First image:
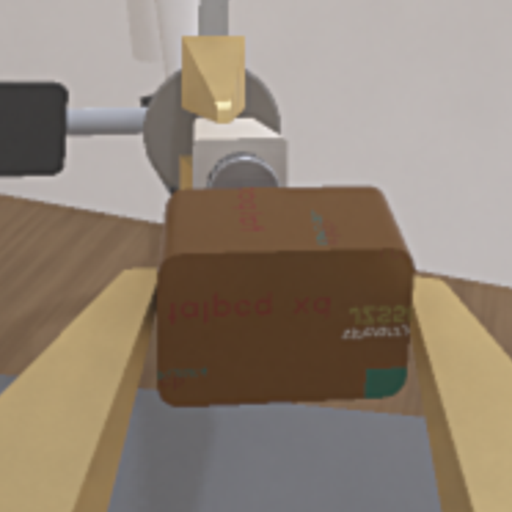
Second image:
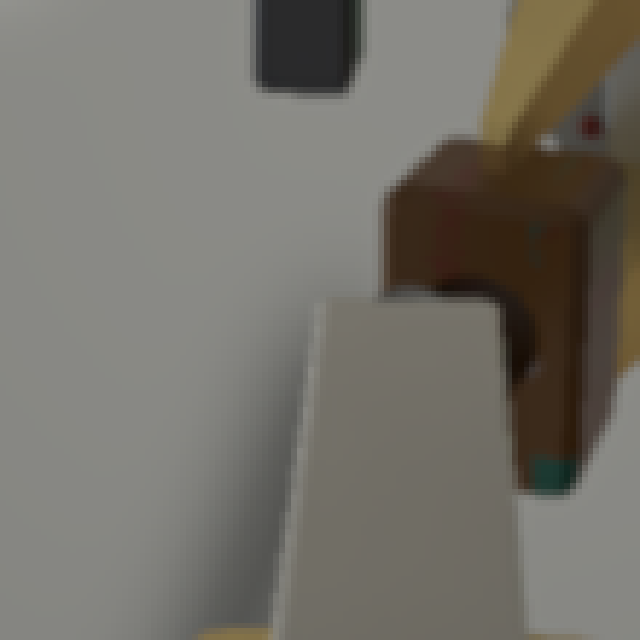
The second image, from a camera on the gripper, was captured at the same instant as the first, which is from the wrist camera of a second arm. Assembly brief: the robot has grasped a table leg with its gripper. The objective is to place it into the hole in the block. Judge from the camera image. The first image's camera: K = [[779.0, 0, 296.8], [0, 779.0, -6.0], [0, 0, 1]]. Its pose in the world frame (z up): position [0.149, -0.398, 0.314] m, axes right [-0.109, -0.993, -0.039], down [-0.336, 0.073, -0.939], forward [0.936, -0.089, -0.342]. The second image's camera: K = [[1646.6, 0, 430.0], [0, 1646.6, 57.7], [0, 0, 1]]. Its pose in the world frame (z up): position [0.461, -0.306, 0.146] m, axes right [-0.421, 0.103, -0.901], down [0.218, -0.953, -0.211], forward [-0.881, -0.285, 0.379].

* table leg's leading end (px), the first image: [244, 194]
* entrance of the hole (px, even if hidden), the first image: [266, 250]
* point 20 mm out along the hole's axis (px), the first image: [260, 200]
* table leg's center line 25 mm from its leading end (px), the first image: [237, 178]
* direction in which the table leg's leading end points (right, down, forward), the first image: [0.14, -0.09, -0.99]
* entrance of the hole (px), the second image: [476, 336]
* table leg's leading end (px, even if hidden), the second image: [408, 343]
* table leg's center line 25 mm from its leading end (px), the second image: [405, 435]
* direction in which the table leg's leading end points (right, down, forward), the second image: [0.00, -0.23, 0.97]
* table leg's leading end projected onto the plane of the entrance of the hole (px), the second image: [440, 304]
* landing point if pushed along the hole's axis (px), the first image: [247, 227]
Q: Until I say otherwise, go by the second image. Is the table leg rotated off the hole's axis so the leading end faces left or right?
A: left
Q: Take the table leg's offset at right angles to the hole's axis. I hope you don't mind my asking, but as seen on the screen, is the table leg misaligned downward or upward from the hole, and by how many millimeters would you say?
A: Upward, 4 mm
